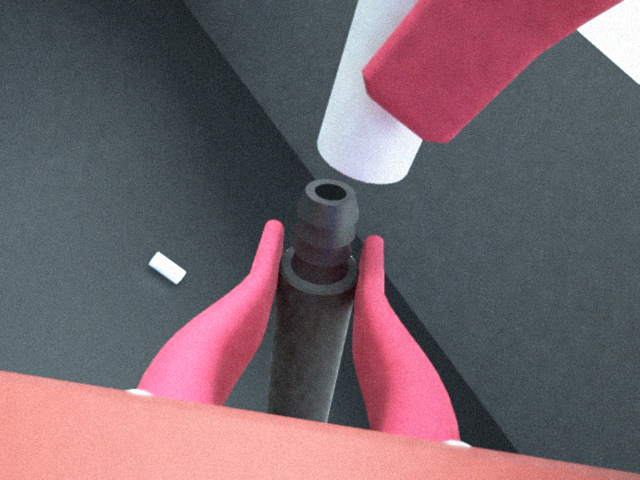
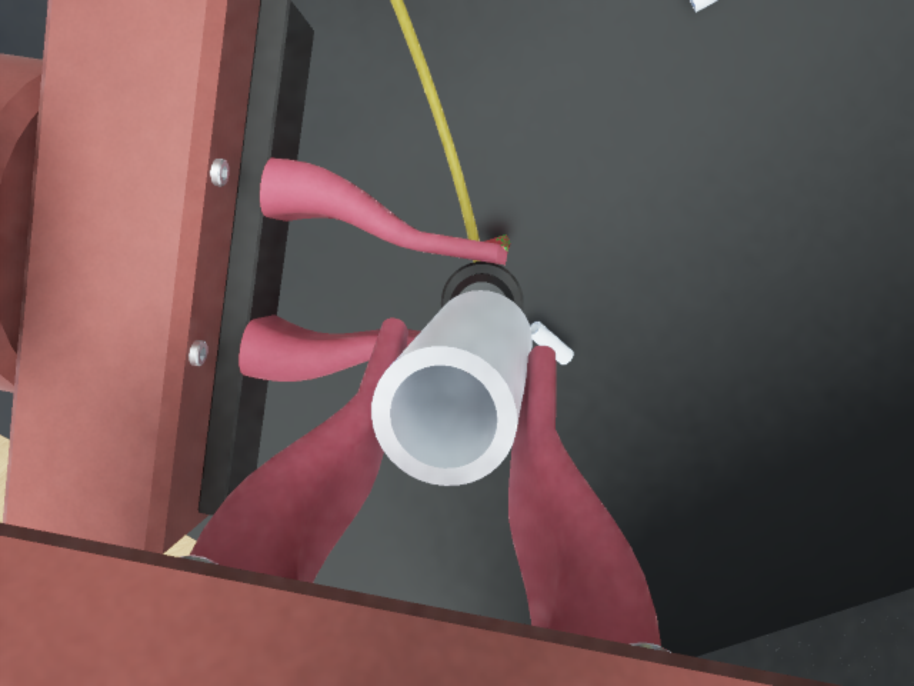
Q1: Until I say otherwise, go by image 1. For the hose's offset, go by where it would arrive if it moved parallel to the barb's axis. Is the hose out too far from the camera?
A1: Yes
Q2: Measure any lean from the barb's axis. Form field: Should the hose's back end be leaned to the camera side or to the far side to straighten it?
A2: The back end should be leaned 5.0° to the far side.
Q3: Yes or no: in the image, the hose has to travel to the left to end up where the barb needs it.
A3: Yes
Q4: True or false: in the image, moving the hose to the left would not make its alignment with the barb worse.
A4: True
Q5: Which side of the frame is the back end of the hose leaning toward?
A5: Right
